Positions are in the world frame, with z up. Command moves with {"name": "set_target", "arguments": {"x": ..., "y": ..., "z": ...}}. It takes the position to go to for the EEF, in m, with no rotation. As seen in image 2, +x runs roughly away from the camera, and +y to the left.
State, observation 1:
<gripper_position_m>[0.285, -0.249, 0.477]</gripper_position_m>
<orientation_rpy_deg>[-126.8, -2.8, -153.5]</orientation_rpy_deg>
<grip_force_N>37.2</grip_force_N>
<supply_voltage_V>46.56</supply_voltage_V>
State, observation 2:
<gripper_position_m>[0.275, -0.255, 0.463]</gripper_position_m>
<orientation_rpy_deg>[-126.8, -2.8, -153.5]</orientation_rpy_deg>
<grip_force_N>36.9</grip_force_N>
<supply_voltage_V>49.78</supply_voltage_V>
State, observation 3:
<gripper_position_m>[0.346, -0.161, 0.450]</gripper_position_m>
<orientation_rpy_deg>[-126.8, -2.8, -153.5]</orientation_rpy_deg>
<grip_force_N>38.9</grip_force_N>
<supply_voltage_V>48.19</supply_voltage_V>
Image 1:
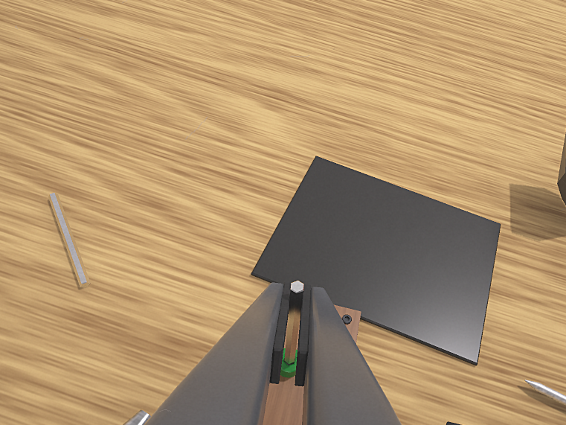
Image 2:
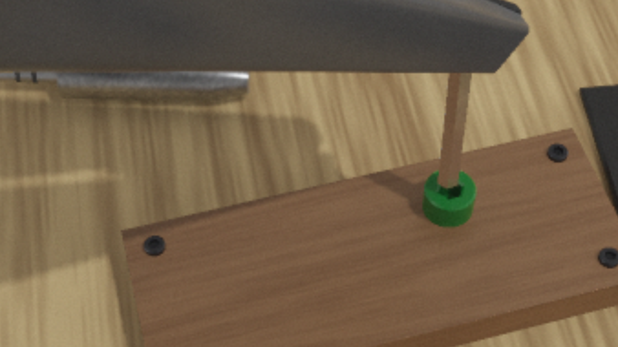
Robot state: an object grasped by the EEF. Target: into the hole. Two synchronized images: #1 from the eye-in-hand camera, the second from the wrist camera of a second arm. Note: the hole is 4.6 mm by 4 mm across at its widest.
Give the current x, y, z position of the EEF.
[0.346, -0.161, 0.450]
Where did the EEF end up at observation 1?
[0.285, -0.249, 0.477]
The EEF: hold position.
{"name": "set_target", "arguments": {"x": 0.346, "y": -0.161, "z": 0.450}}
